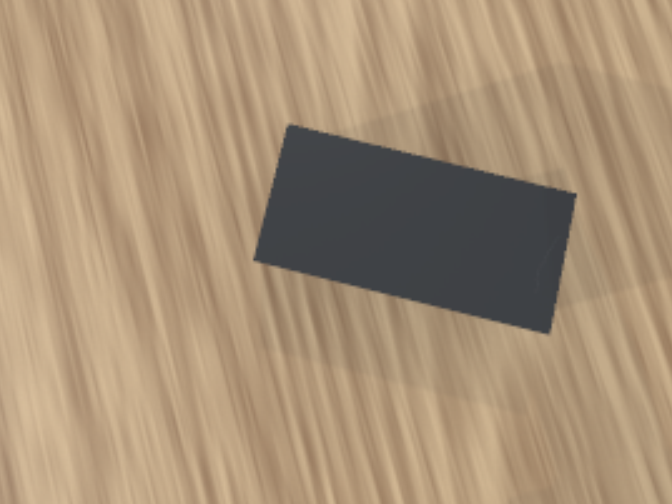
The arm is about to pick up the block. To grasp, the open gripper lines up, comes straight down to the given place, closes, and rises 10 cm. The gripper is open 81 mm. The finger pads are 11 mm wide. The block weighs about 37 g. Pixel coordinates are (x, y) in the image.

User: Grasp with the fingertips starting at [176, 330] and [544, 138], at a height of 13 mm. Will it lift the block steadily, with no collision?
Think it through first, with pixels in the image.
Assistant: Way in: clear.
The fingers overlap it by 18 mm from their tips.
Width at the pads: 45 mm
Once gripped, the pads press on it head-on.
Weight: about 37 g
Center of mass: [405, 230], 4 mm horizontally from the middle of where it's gripped
The pads can hold that.
Answer: Yes.
